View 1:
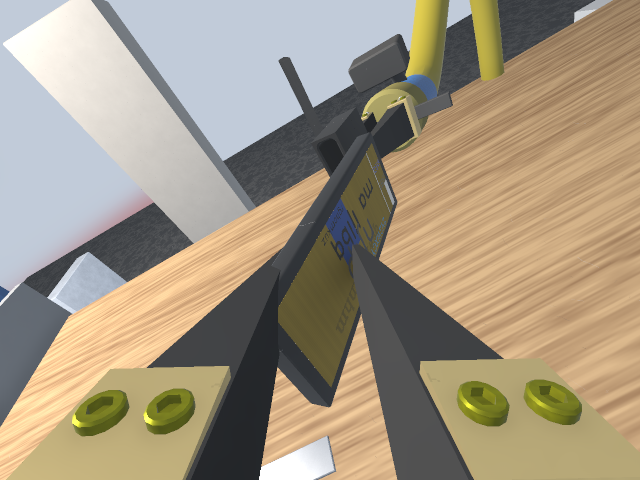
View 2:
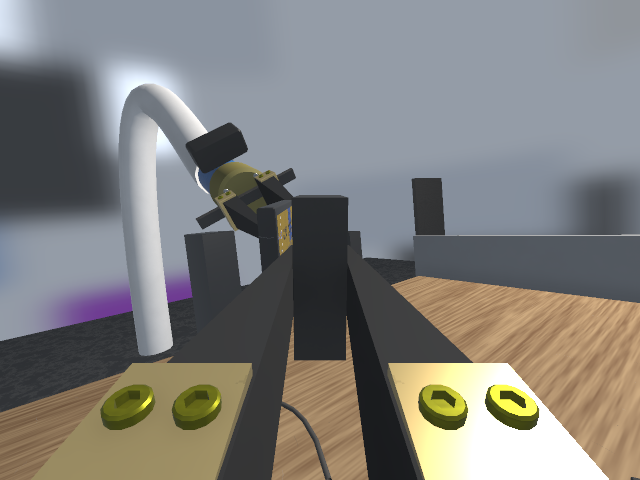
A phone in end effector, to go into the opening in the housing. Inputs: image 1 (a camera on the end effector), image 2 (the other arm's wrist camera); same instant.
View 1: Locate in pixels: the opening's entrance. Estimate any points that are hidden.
[343, 177]

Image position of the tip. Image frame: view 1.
[378, 171]

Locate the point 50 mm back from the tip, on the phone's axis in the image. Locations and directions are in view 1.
[355, 221]

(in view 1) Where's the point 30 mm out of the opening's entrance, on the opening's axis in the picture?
[327, 203]

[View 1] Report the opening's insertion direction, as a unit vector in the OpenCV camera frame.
[0.36, -0.64, 0.67]

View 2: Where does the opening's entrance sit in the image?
[320, 254]

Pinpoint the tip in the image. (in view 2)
[269, 256]

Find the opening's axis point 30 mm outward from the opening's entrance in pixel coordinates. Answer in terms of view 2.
[320, 243]

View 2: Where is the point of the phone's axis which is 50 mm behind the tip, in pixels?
[281, 239]

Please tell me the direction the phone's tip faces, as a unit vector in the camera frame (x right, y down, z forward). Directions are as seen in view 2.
[0.01, 0.17, -0.99]

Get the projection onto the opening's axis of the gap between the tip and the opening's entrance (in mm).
4.2 mm

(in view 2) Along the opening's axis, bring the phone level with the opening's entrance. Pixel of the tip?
[267, 258]

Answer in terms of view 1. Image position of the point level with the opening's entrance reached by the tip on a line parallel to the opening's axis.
[379, 168]

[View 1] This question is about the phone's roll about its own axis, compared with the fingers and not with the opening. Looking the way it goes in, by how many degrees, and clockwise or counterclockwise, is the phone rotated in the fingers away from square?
It's rotated 27° counterclockwise away from square.

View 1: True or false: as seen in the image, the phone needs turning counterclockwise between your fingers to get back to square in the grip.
False

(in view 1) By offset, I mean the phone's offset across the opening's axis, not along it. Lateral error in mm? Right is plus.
17.1 mm

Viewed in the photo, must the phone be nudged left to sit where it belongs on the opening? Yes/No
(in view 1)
Yes

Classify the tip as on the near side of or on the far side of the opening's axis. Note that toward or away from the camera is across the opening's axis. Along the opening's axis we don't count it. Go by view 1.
near side

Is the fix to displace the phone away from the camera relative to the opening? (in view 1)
Yes

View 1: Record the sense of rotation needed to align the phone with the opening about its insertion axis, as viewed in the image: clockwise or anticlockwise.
anticlockwise

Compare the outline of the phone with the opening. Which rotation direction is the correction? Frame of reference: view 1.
Counterclockwise

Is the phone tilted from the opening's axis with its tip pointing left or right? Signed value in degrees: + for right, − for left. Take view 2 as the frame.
0
